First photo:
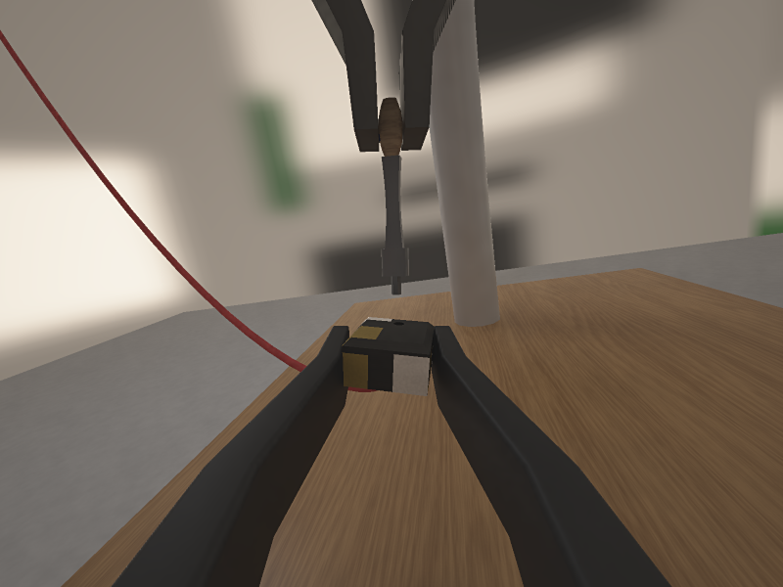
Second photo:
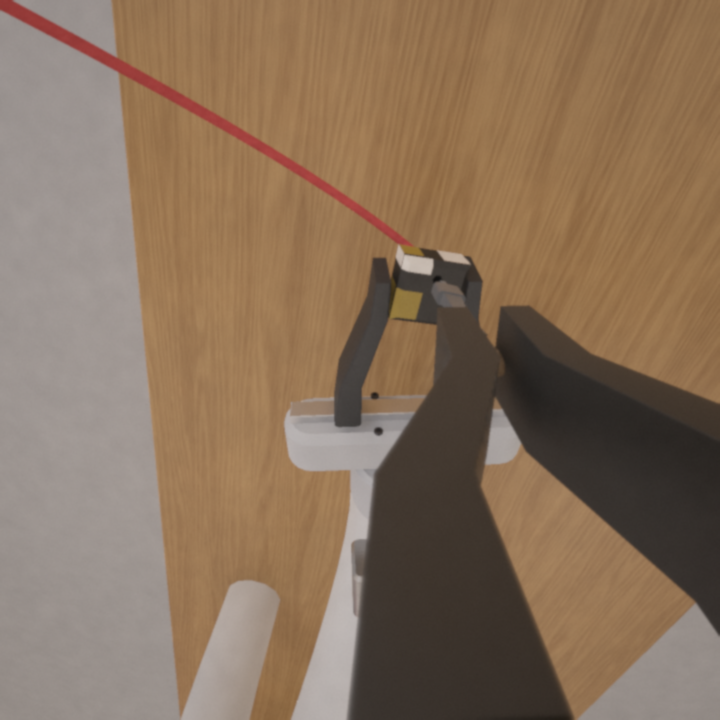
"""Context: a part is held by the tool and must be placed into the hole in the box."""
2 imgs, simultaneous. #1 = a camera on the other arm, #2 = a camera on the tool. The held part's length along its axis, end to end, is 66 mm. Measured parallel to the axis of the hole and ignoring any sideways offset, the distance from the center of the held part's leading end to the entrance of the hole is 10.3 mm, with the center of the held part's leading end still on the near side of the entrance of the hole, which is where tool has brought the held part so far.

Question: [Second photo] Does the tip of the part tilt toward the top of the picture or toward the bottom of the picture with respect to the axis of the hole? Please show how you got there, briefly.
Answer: Tip at (441, 284)
20 mm back along its center line: (453, 303)
If it were straight, that would be at (456, 307)
The difference has a component of 4.4 px toward the top of the picture
At about 2.81 px/mm, that's 4.4 / 2.81 = 1.6 mm
Its tail end leans asin(1.6 / 20) = 5° that way, so its tip points toward the bottom of the picture
Answer: Down
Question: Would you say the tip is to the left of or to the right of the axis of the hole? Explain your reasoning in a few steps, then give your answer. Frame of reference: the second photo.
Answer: Tip at (441, 284), hole at (437, 280)
Gap along the axis ≈ 10.3 mm
Pushed straight in, it lands at (435, 274)
Its miss has a component of 3.1 px to the left
Scale that way ≈ 2.52 px/mm
Offset = 3.1 / 2.52 = 1.2 mm
Answer: Left
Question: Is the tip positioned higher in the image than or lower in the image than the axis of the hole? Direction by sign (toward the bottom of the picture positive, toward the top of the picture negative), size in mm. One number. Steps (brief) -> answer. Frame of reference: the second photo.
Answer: Tip at (441, 284), hole at (437, 280)
Gap along the axis ≈ 10.3 mm
Pushed straight in, it lands at (435, 274)
Its miss has a component of 5.4 px toward the top of the picture
Scale that way ≈ 2.43 px/mm
Offset = 5.4 / 2.43 = 2.2 mm
Answer: -2.2
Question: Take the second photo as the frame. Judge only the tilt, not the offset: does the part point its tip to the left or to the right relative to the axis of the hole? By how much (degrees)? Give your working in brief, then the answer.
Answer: Tip at (441, 284)
20 mm back along its center line: (453, 303)
If it were straight, that would be at (456, 307)
The difference has a component of 4.2 px to the left
At about 2.99 px/mm, that's 4.2 / 2.99 = 1.4 mm
Its tail end leans asin(1.4 / 20) = 4° that way, so its tip points to the right
Answer: Right, 4°
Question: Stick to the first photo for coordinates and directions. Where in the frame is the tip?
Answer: (396, 294)
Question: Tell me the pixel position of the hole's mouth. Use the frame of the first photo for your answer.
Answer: (398, 323)
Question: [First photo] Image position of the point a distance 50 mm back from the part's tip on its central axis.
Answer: (391, 149)
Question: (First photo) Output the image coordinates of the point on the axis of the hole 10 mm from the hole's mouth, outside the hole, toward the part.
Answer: (400, 296)
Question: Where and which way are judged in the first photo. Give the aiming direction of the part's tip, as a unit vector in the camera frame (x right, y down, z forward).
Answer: [0.04, 0.99, 0.14]
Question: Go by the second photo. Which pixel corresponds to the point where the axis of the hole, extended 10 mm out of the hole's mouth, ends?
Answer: (444, 289)
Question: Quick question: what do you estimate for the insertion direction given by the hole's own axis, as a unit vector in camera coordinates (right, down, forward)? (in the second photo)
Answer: [-0.09, -0.50, 0.86]
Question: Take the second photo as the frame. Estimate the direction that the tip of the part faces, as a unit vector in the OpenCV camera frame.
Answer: [-0.02, -0.43, 0.90]
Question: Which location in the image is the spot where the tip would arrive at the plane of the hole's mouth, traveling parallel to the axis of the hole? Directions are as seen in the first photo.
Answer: (395, 321)
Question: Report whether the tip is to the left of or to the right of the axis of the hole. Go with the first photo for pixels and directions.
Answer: Left
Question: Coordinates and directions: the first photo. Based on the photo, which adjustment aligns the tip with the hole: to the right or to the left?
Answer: Right
